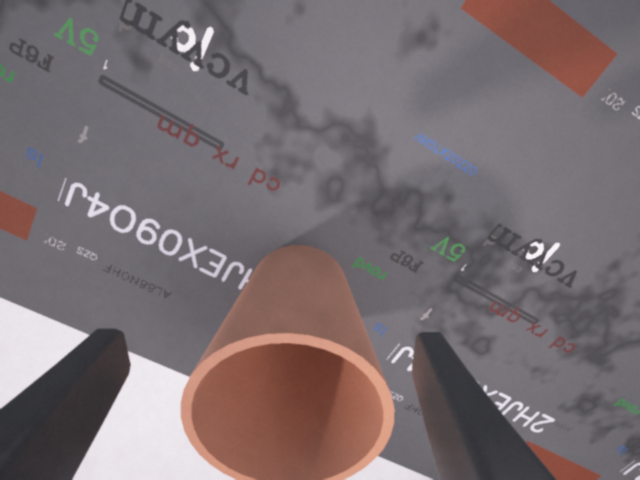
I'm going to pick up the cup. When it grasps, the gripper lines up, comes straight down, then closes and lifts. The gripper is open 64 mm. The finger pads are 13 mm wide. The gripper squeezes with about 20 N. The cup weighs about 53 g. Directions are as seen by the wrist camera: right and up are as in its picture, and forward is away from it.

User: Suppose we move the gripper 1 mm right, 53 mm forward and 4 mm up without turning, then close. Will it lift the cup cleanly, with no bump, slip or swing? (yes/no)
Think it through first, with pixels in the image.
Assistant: Open fingertips: (201, 298) and (381, 300)
Their height above the table: 58 mm
Way in: clear.
The fingers overlap it by 26 mm from their tips.
They meet a corner or a slope.
That's too steep for friction to hold.
Answer: no

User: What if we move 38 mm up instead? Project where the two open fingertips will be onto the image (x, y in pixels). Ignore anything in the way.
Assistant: (127, 178) and (413, 182)

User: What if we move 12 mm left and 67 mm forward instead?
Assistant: (177, 302) and (342, 304)
